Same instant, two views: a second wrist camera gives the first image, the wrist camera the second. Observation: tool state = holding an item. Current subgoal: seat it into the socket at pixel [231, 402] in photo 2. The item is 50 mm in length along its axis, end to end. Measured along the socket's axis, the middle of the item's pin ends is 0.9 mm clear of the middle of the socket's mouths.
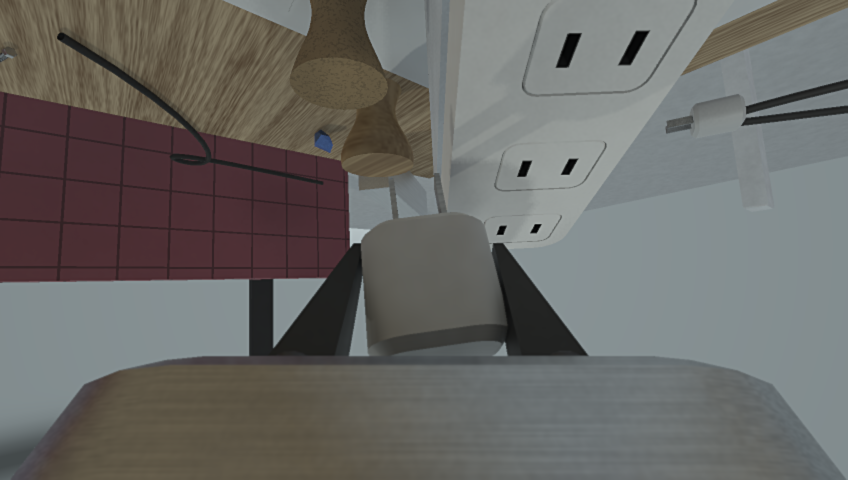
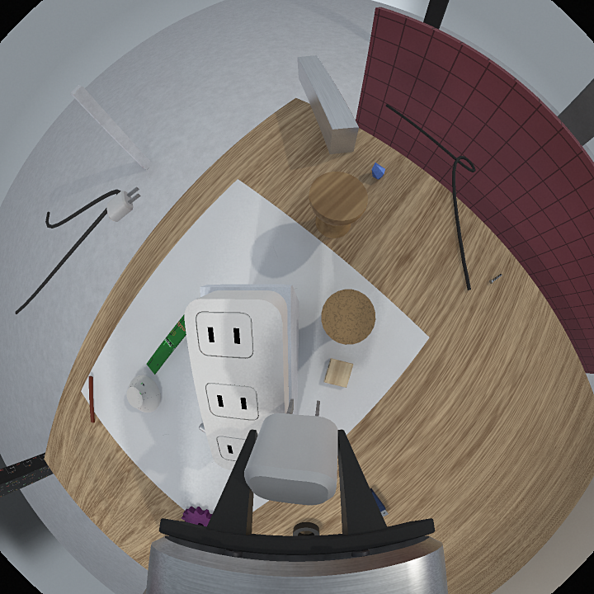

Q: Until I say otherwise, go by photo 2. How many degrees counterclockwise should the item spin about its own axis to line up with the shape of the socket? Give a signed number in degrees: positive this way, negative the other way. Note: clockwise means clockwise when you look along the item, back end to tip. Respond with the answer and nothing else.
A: 0
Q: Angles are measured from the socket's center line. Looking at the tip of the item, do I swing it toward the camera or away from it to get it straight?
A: Away
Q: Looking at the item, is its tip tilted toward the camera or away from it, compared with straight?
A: toward
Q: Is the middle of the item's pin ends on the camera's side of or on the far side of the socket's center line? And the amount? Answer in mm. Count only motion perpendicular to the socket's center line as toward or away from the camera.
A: Camera's side, 12.3 mm
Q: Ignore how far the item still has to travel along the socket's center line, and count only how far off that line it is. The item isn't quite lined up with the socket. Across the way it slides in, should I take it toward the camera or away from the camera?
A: away
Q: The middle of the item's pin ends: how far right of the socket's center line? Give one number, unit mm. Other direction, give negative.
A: +35.5
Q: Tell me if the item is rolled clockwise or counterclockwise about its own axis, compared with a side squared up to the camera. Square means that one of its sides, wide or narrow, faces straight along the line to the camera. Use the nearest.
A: Counterclockwise
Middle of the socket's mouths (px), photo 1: [546, 167]
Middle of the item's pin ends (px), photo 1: [414, 181]
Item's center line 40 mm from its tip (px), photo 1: [435, 315]
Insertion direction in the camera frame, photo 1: [-0.05, -0.90, 0.42]
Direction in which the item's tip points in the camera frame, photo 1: [-0.14, -0.86, 0.49]
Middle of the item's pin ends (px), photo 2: [305, 404]
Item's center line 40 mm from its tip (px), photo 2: [292, 470]
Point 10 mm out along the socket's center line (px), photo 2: [226, 413]
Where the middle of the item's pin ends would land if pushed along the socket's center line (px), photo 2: [305, 403]
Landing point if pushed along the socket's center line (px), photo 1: [414, 179]
